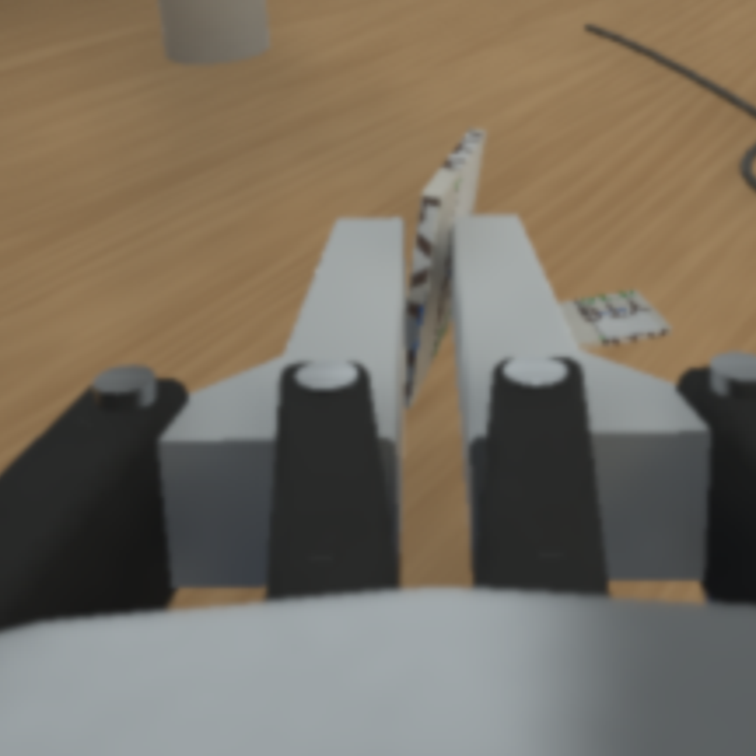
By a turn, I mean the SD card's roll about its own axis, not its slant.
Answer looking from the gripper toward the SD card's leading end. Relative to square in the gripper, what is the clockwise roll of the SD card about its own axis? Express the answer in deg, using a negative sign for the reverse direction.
9

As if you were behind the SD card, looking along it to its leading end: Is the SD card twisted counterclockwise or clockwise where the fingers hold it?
clockwise

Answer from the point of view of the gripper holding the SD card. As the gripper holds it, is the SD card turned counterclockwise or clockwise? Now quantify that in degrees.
clockwise, 9 degrees

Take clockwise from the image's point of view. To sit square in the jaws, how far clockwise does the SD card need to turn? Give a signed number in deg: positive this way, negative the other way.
-9

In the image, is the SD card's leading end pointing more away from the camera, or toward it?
away
